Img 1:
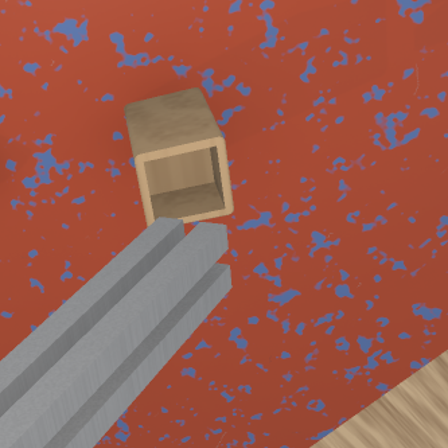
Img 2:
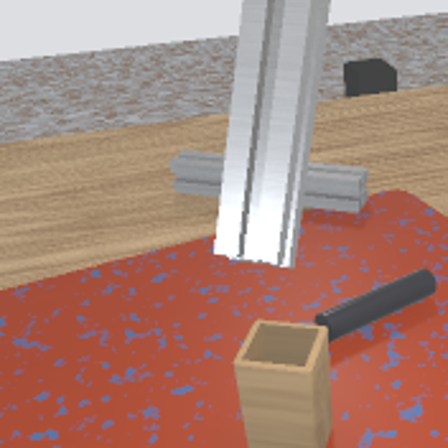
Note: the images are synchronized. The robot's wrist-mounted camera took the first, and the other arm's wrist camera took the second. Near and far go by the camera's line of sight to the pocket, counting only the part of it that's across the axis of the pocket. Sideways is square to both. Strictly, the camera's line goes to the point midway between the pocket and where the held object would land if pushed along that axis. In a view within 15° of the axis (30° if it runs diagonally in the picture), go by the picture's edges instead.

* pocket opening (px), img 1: [184, 185]
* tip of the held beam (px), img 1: [195, 251]
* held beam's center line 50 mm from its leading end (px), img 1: [100, 348]
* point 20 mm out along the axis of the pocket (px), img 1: [194, 215]
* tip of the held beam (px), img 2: [255, 261]
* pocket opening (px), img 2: [281, 344]
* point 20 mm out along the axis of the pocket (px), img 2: [276, 293]
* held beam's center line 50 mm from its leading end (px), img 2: [276, 92]
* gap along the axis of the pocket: 30 mm
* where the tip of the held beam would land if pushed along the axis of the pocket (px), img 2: [265, 339]
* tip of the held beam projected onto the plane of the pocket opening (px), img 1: [181, 204]

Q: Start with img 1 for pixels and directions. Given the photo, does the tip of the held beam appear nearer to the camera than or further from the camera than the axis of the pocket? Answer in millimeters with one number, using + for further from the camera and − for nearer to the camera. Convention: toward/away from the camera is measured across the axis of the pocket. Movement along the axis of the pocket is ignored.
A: 6

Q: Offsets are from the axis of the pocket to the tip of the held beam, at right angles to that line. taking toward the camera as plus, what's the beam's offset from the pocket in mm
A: -6 mm

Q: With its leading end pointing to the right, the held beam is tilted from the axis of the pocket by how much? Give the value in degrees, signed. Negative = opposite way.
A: 34

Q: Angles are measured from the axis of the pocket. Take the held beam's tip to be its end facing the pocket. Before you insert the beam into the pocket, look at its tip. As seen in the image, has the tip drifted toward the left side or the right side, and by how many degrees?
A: The right side, 34 degrees

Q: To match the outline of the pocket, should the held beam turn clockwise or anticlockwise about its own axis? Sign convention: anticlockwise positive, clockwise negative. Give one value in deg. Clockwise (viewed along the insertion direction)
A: 2
